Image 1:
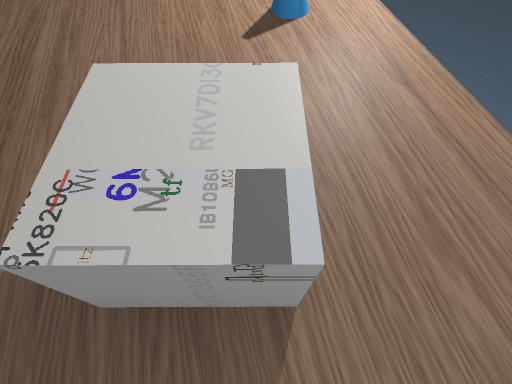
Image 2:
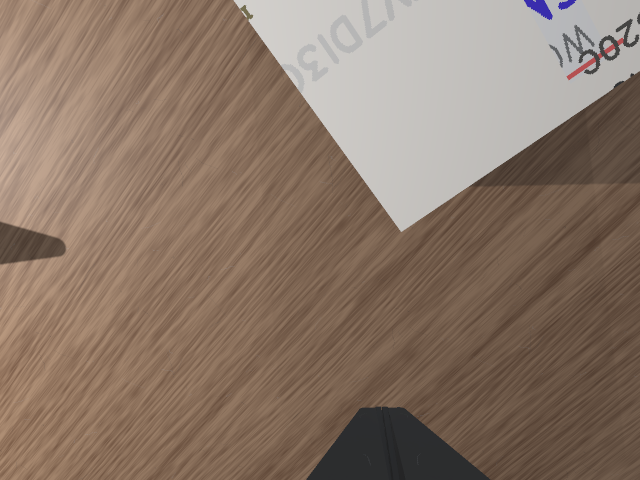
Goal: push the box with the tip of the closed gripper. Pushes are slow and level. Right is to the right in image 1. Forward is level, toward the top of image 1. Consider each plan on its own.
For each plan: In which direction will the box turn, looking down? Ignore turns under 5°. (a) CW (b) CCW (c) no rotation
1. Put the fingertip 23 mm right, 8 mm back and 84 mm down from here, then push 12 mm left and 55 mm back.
b
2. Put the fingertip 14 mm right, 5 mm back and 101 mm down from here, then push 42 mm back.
b
